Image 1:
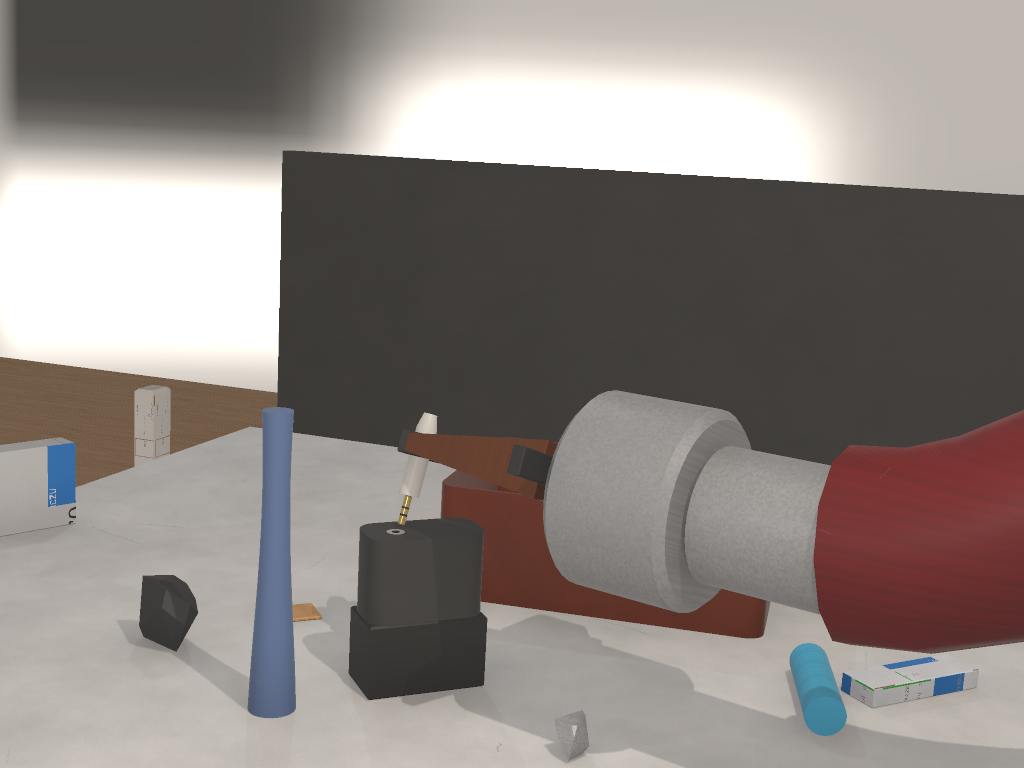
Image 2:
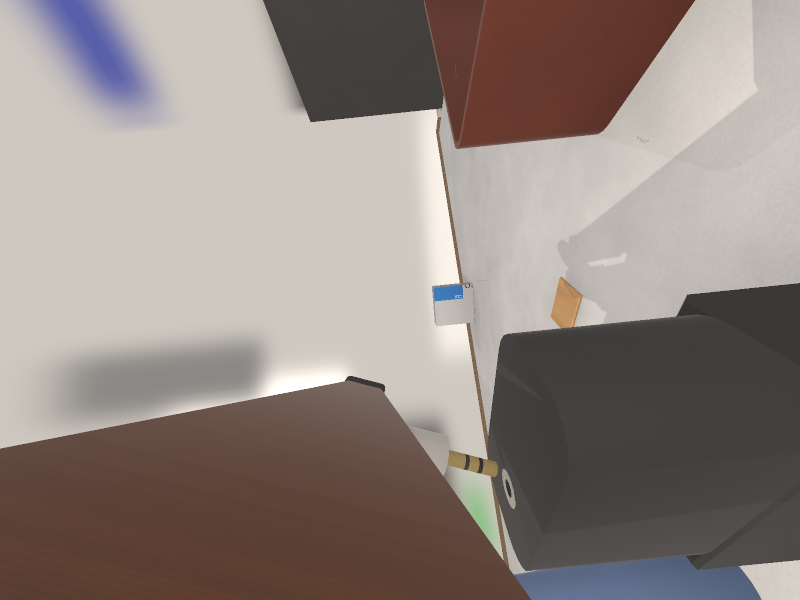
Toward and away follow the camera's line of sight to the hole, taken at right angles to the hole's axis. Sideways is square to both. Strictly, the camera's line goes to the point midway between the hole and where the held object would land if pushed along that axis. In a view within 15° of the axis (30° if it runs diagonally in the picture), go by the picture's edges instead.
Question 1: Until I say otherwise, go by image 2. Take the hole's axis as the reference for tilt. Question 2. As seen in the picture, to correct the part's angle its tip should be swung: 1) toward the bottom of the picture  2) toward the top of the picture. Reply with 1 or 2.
2
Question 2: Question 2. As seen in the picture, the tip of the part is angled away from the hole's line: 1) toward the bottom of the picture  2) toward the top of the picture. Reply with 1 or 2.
1
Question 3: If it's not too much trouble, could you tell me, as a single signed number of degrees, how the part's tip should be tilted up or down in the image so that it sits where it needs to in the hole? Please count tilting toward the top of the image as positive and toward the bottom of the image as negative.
+17°
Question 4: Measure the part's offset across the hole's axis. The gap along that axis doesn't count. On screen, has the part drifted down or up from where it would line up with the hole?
Up
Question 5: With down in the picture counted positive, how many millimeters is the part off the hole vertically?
-4.1 mm
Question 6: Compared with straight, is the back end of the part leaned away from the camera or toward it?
Toward the camera
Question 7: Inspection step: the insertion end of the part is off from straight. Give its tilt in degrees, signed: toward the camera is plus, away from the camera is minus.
-12°
